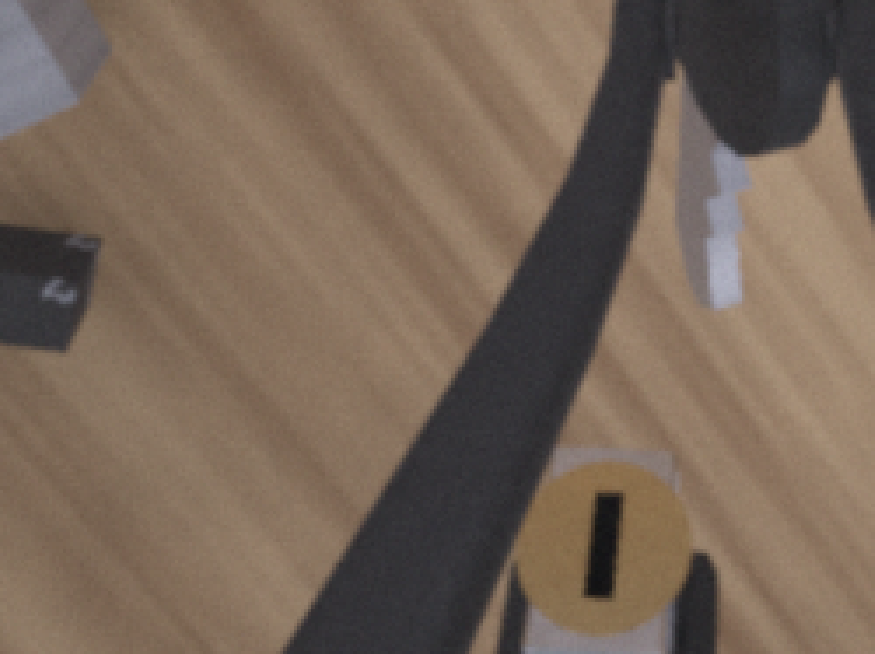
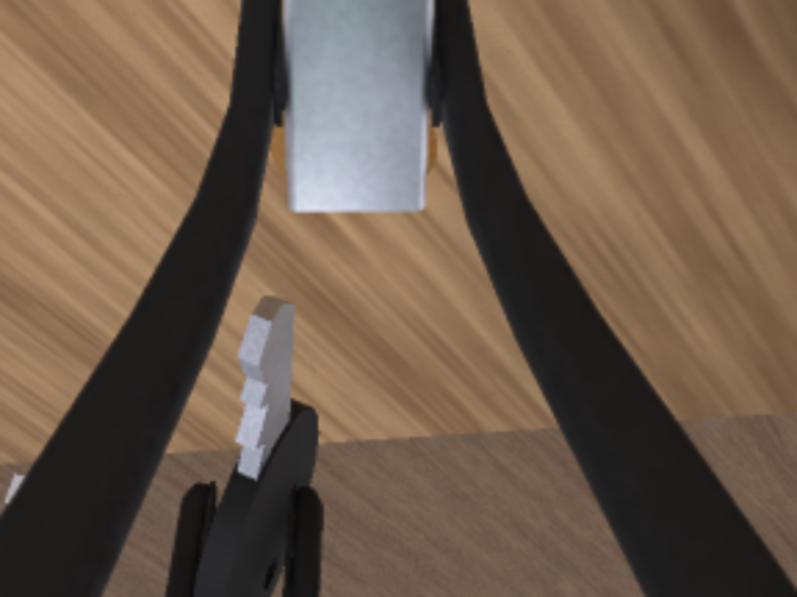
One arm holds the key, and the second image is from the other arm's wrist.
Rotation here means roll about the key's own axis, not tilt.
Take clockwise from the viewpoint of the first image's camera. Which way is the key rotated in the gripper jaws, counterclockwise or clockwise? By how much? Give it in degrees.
counterclockwise, 21.1°

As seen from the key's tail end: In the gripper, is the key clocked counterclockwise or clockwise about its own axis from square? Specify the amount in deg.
counterclockwise, 21.1°

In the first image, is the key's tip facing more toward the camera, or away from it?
away

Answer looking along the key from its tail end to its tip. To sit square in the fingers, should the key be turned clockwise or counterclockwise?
clockwise

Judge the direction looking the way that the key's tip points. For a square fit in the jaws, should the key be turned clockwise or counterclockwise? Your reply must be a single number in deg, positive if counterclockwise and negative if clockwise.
-21.1
